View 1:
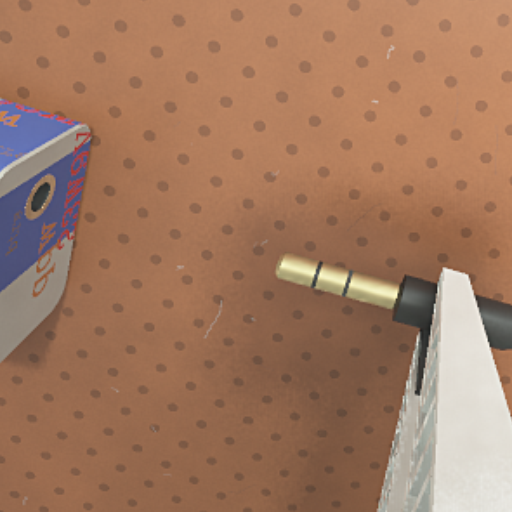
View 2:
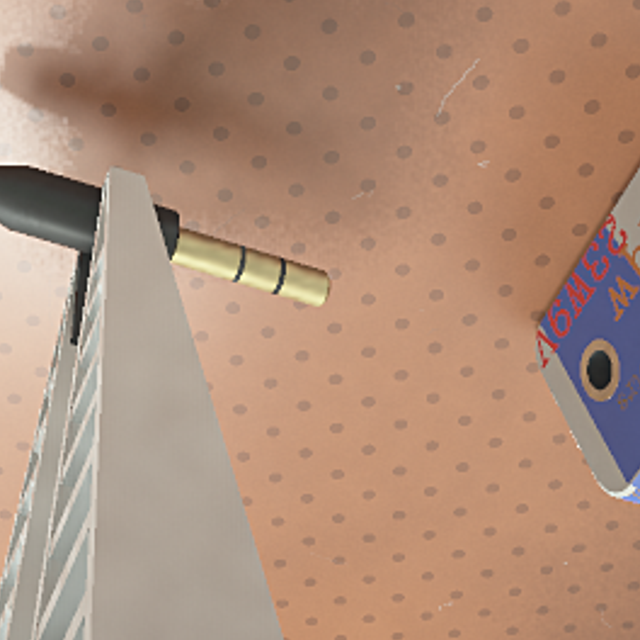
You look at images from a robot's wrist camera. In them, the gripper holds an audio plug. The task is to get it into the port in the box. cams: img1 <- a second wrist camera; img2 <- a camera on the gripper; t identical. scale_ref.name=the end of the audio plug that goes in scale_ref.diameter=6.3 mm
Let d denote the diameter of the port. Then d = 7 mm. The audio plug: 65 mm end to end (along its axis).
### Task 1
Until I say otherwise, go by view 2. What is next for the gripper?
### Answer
It's lined up and straight, so push it straight in.
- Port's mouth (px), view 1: [40, 197]
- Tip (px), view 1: [278, 263]
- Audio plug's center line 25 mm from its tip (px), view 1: [379, 291]
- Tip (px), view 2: [325, 290]
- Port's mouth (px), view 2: [599, 369]
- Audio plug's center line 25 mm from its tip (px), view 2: [195, 250]
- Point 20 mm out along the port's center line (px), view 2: [502, 341]
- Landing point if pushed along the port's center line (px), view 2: [598, 369]
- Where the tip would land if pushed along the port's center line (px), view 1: [41, 196]
